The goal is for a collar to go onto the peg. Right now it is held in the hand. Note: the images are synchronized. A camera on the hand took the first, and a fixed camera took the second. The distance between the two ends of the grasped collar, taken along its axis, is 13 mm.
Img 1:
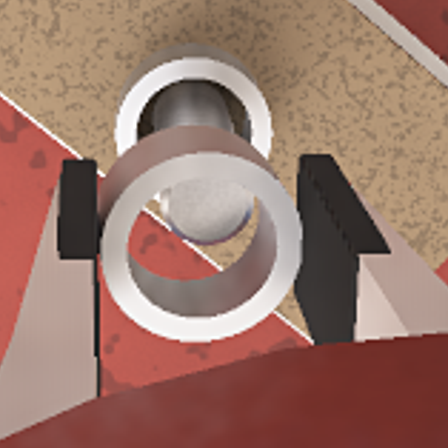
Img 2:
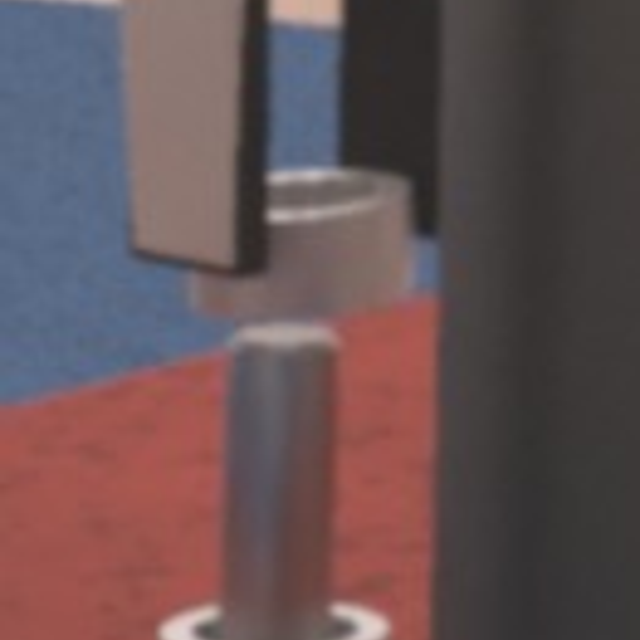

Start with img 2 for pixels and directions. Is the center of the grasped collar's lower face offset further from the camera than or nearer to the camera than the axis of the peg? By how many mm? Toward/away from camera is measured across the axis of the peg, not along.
further, 2.0 mm

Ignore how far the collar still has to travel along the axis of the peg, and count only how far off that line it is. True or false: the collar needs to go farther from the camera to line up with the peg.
False

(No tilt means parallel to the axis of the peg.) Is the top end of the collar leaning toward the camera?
Yes

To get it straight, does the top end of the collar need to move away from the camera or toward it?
Away
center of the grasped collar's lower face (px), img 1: (188, 215)
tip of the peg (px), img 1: (207, 204)
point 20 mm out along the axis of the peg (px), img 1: (217, 253)
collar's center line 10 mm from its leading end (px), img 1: (199, 241)
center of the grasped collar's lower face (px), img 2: (304, 295)
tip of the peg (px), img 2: (284, 334)
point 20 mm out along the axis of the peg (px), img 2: (289, 176)
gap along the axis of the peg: 4.5 mm
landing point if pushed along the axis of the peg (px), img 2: (302, 331)
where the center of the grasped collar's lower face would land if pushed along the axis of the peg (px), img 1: (187, 205)

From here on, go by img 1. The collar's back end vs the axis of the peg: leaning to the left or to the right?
right

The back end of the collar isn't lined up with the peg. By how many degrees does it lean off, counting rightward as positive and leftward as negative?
+4.9°
